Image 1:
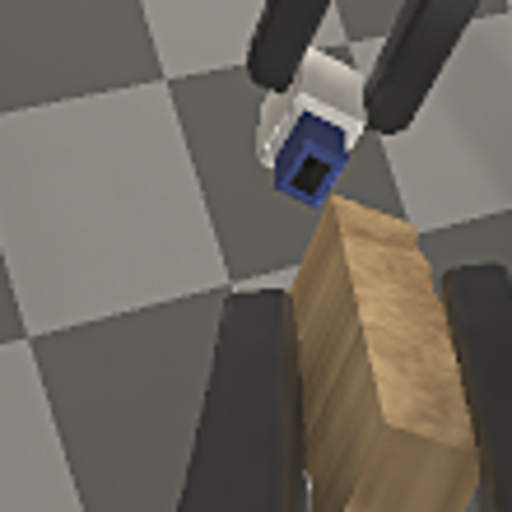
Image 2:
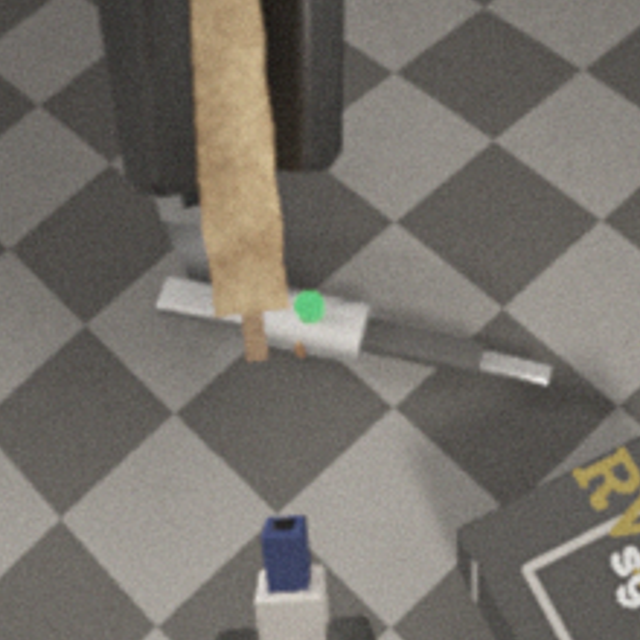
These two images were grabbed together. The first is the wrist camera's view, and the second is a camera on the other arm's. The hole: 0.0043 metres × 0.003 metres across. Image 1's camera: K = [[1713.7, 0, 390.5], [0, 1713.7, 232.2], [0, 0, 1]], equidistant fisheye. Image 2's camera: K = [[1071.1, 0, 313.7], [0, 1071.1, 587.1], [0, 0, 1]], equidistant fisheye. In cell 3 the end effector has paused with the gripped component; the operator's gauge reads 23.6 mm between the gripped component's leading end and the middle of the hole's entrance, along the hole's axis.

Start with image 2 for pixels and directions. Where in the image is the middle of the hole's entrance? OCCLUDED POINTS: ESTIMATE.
[283, 524]
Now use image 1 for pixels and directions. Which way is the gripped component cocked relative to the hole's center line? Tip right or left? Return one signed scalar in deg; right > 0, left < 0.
-4
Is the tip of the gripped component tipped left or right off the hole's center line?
Left
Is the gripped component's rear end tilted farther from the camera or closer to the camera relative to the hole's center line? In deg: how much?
8° closer
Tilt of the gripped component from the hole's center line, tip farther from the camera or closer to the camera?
Farther
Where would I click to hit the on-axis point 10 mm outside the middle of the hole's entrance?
[310, 218]
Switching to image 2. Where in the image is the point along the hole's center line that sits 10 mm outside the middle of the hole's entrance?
[275, 450]
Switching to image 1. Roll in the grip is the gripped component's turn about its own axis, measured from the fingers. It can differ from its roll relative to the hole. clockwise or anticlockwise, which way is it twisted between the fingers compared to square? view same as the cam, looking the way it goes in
clockwise
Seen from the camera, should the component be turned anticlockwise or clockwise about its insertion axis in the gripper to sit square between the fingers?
Anticlockwise
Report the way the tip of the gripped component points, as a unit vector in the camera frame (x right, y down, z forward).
[-0.11, -0.34, 0.94]
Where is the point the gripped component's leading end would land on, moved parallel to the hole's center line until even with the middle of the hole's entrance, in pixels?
[339, 135]
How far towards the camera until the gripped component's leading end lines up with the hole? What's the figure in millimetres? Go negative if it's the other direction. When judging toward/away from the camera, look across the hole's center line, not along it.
-4.7
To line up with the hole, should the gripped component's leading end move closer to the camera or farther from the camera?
Farther
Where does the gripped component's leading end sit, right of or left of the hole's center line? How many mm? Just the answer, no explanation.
3.1 mm right
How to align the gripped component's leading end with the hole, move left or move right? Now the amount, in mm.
3.1 mm left
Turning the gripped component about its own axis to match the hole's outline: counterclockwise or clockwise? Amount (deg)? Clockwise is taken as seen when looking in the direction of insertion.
Hard to tell from this view: somewhere between 21° clockwise and 14° counterclockwise. A closer look or another angle would help.
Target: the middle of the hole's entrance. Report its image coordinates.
[310, 175]
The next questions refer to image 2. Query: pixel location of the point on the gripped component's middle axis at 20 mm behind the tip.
[238, 188]
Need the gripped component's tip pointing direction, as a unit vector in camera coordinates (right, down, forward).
[0.08, 0.83, 0.56]
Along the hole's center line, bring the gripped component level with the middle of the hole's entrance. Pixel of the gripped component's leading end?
[277, 541]
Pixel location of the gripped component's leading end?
[257, 355]
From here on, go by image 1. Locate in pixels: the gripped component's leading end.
[342, 239]
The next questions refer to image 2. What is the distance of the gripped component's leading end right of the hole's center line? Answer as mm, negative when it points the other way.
-1.0
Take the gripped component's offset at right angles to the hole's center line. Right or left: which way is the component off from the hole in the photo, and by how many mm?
Left, 1.0 mm
